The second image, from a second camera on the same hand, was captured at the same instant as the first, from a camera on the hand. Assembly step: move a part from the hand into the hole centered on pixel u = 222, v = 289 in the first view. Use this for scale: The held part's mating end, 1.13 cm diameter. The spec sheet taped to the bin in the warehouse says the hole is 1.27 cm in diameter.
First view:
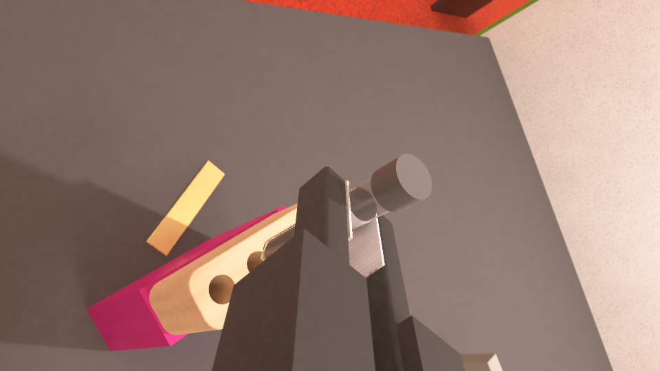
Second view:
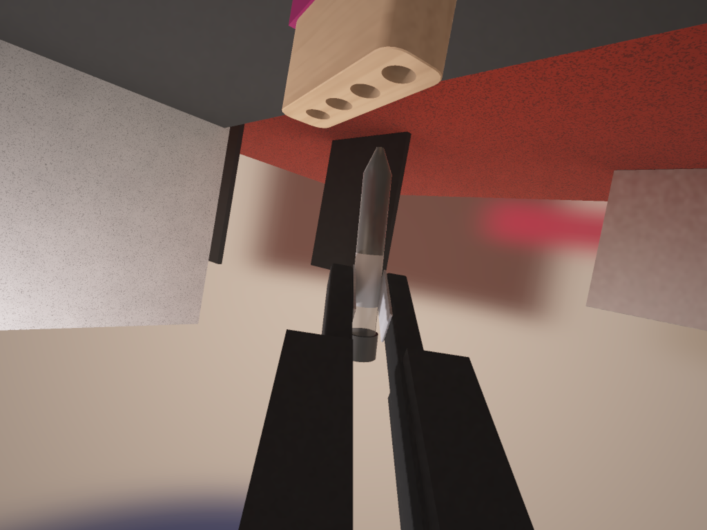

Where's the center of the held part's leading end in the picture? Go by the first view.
[263, 257]
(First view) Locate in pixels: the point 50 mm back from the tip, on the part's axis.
[337, 218]
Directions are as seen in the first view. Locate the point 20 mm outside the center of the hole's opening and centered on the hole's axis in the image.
[245, 283]
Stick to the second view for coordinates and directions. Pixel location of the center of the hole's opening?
[398, 74]
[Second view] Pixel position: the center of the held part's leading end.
[380, 147]
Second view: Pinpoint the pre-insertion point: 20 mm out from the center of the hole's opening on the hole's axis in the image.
[388, 130]
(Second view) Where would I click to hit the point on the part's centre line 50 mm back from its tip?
[367, 272]
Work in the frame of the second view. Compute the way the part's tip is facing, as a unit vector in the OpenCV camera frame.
[0.09, -0.99, -0.10]
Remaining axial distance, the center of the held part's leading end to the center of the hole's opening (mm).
23 mm
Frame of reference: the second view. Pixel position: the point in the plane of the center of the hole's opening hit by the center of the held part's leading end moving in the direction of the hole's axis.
[390, 88]
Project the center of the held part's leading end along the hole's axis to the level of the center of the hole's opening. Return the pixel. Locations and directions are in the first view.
[235, 266]
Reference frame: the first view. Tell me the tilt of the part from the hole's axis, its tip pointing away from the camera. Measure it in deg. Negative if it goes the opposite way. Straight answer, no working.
1
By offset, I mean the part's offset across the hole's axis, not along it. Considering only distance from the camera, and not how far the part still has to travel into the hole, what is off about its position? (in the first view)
It is too far from the camera
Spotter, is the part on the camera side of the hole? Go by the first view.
No
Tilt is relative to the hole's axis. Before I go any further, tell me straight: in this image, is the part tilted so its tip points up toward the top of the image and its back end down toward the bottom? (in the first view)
No
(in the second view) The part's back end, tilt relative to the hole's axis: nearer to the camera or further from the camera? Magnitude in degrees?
Further, 3°
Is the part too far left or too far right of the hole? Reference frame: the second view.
left
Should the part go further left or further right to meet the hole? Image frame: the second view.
right
